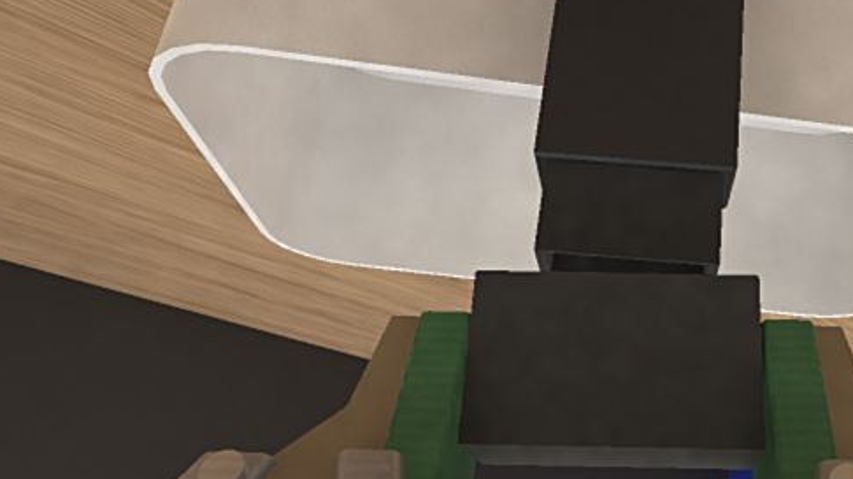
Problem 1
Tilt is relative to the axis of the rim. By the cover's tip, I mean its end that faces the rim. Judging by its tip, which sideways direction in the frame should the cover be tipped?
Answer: Right
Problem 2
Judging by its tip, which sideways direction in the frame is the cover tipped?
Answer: Left
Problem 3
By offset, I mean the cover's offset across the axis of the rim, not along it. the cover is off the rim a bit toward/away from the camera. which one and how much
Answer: toward, 33.2 mm
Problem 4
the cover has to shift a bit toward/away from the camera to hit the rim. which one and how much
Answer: away, 33.2 mm
